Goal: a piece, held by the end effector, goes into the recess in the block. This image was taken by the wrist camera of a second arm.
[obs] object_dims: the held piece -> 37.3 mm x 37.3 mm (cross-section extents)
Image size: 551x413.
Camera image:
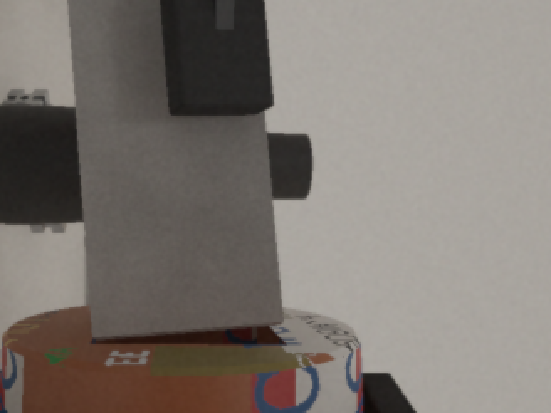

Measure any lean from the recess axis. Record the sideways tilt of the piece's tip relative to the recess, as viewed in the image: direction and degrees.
Right, 5°
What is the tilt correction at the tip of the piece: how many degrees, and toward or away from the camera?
2° toward the camera
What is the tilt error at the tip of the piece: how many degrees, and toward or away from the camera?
2° away from the camera
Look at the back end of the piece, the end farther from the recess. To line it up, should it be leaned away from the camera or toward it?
Away
